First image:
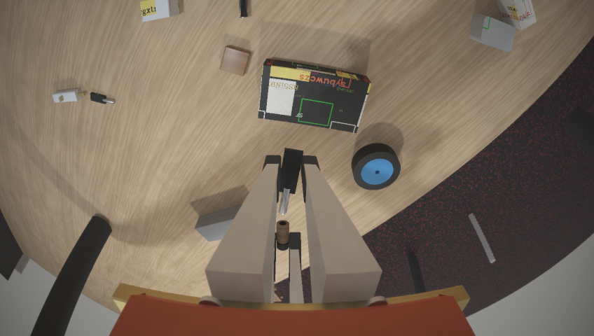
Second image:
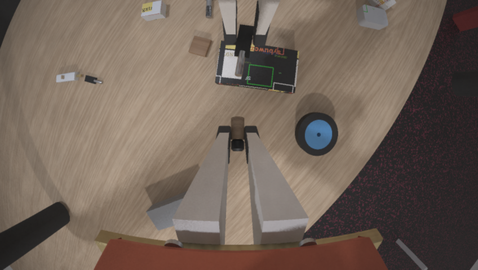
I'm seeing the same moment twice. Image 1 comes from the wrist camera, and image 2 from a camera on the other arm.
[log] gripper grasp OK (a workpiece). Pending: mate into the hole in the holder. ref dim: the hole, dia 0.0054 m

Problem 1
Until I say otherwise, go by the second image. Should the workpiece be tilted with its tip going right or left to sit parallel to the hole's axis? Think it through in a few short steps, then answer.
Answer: Tip at (238, 75)
30 mm back along its center line: (244, 37)
If it were straight, that would be at (238, 37)
The difference has a component of 6.6 px right
At about 1.43 px/mm, that's 6.6 / 1.43 = 4.6 mm
Its tail end leans asin(4.6 / 30) = 9° that way, so its tip points left
So: right
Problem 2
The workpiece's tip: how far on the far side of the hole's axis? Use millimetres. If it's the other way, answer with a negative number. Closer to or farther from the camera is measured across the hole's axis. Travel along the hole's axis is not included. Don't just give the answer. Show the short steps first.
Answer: The second image: tip at (238, 75), hole at (237, 117)
The first image: tip at (282, 212), hole at (282, 223)
Let g be the gap along the axis, d the offset away from the second image's camera, and s the offset to the right in the second image
s ≈ 0.6 mm
In the second image it looks 27.6 mm out along the axis: 0.98 g - 0.22 d = 27.6
In the first image it looks 6.8 mm out along the axis: 0.82 g + 0.57 d - 0.02 s = 6.8
Solving: g = 23.3 mm, d = -21.6 mm
So: -21.6
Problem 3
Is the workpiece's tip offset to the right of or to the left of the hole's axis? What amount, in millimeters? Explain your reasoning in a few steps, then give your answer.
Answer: Tip at (238, 75), hole at (237, 117)
Gap along the axis ≈ 23.4 mm
Pushed straight in, it lands at (238, 110)
Its miss has a component of 1.0 px right
Scale that way ≈ 1.5 px/mm
Offset = 1.0 / 1.5 = 0.7 mm
So: 0.7 mm right
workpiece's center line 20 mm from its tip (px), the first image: (287, 183)
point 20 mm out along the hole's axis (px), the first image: (282, 199)
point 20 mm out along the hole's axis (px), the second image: (237, 91)
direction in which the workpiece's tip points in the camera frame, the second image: [-0.15, 0.98, -0.12]
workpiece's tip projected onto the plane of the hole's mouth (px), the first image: (282, 241)
